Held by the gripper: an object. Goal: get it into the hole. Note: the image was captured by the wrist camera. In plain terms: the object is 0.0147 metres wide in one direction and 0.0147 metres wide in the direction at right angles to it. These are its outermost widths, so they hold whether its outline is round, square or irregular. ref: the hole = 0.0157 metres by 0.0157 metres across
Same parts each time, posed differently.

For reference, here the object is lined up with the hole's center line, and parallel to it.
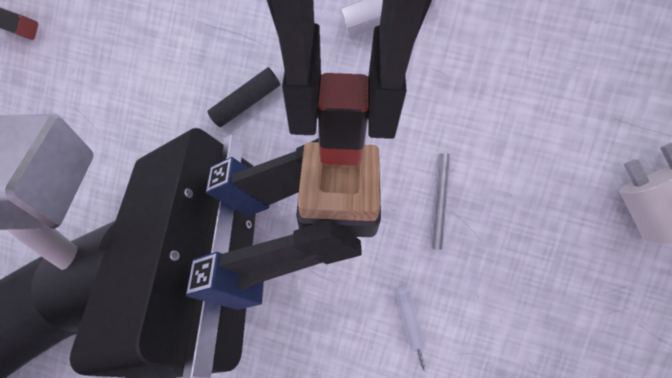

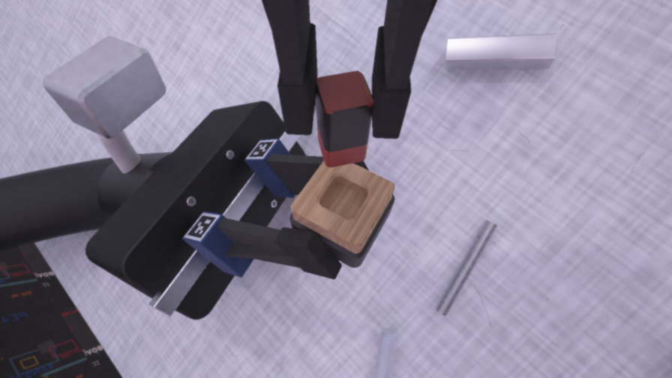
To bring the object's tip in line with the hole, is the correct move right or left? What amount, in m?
right, 0.0019 m

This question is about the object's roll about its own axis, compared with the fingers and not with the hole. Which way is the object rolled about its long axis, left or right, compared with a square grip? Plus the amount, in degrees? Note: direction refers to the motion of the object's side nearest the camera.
right, 17 degrees

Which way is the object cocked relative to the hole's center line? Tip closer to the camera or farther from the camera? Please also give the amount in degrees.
0 degrees

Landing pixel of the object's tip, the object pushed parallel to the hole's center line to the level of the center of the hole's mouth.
(340, 178)

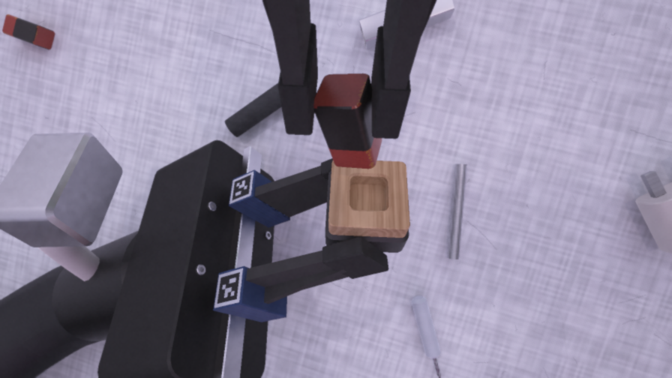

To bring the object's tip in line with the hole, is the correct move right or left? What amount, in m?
right, 0.0062 m

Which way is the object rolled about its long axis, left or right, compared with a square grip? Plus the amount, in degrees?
left, 13 degrees

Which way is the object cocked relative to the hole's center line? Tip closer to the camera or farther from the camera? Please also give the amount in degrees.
closer, 3 degrees

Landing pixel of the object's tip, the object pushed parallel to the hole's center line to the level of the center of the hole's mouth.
(354, 185)

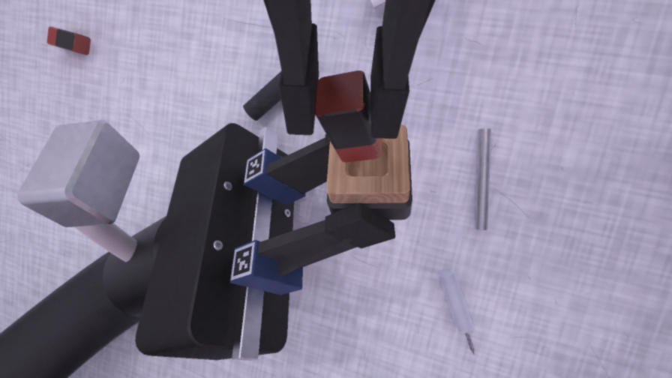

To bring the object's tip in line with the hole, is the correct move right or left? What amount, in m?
right, 0.0020 m

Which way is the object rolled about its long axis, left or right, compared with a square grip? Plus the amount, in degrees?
right, 1 degree

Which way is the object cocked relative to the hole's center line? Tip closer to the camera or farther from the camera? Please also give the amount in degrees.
farther, 2 degrees

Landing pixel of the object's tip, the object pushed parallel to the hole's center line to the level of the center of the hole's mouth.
(363, 164)

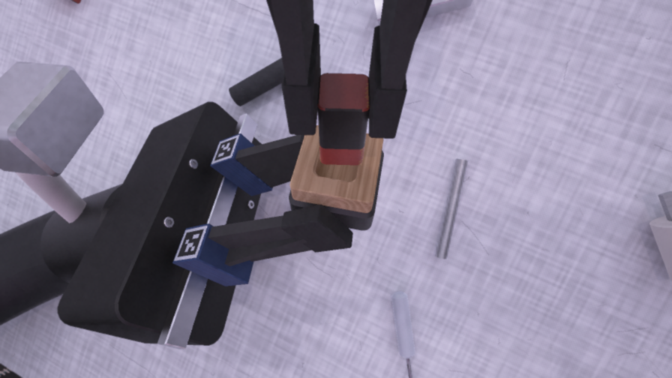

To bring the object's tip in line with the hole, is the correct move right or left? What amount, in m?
left, 0.0009 m

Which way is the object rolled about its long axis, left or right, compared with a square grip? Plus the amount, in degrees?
right, 1 degree

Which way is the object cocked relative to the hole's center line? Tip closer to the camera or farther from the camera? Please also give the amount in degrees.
0 degrees

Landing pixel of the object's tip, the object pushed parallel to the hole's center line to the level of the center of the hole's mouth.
(340, 164)
